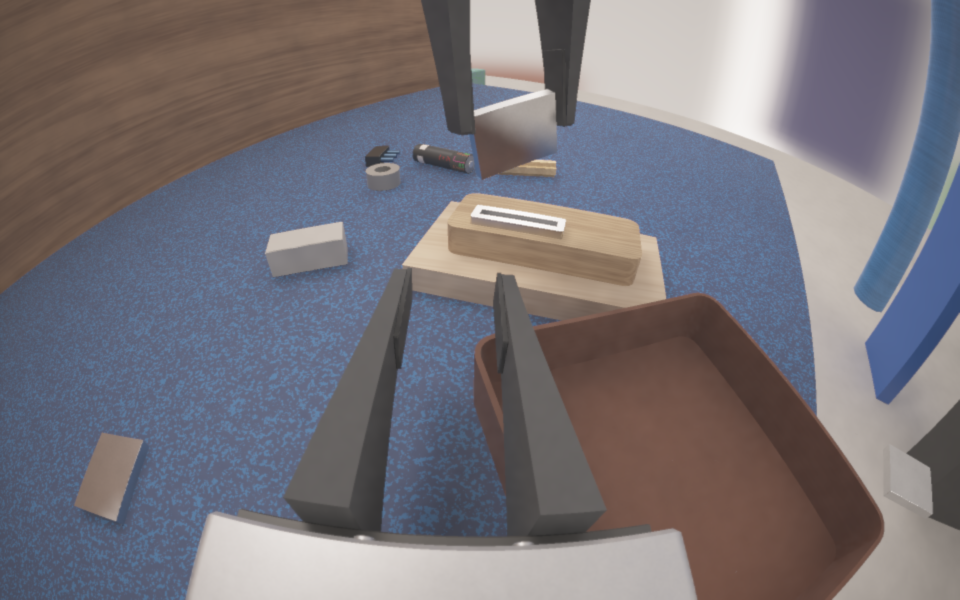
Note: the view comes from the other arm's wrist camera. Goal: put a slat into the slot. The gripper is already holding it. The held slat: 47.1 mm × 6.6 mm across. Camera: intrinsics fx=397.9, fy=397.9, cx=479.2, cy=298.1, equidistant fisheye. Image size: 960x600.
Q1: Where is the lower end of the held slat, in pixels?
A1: [518, 163]
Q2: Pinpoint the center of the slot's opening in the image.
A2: [518, 217]
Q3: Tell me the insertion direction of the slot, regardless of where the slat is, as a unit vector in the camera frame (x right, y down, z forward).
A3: [-0.02, 0.77, 0.64]
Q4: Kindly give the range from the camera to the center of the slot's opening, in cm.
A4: 24.3 cm
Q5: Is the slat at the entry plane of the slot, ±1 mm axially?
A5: no
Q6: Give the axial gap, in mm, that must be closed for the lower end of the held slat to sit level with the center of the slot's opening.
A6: 38.0 mm
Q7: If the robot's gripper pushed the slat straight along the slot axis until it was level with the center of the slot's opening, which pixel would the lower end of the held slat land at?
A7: [513, 223]
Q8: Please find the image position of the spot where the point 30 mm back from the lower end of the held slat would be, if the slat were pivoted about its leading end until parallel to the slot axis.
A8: [521, 109]
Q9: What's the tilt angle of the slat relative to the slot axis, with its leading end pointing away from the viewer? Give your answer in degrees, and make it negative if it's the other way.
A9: 12
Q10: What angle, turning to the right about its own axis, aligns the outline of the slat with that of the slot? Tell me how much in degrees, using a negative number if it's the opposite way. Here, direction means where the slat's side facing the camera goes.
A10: -41
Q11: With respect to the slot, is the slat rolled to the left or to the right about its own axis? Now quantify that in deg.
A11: right, 41°
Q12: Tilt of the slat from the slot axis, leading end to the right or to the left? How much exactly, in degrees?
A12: right, 8°
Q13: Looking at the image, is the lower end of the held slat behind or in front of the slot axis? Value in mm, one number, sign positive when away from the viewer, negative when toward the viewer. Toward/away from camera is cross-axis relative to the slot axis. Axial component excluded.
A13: -8.2
